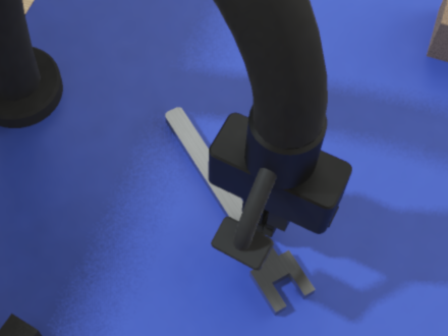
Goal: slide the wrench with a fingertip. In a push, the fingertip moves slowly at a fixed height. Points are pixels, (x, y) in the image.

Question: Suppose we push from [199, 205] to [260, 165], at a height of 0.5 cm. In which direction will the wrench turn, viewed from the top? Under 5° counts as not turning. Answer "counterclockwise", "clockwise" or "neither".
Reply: clockwise
